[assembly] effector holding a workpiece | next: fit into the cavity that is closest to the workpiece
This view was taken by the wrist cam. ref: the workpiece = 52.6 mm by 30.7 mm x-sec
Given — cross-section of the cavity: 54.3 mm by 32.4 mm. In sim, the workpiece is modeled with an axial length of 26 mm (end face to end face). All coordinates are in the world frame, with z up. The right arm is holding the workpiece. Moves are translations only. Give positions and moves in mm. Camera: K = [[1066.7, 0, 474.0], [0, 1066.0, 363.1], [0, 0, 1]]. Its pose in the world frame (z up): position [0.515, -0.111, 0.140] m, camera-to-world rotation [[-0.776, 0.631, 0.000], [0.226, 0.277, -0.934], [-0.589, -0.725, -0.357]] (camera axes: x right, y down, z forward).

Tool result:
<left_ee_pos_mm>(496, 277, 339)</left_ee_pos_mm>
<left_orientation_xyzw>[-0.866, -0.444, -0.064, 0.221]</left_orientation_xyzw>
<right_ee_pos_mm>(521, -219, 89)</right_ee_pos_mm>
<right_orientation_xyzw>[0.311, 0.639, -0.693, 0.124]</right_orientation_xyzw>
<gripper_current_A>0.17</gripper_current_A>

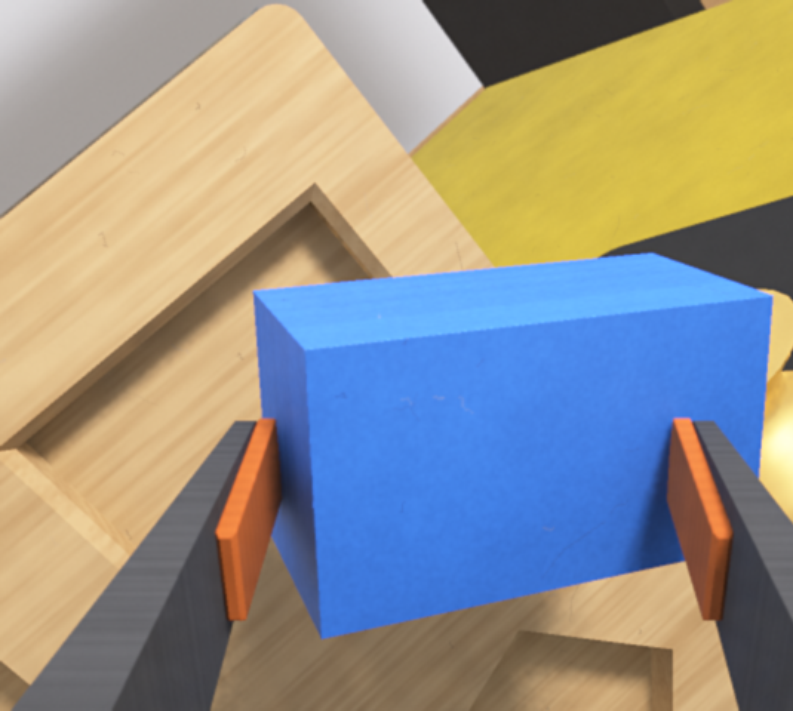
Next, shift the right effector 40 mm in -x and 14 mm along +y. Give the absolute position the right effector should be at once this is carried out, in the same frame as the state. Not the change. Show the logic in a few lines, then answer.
Now at (521, -219, 89)
Move by (-40, 14, 0)
x: 521 - 40 = 481
y: -219 + 14 = -205
z: 89 + 0 = 89
So: (481, -205, 89)
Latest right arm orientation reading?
[0.311, 0.639, -0.693, 0.124]
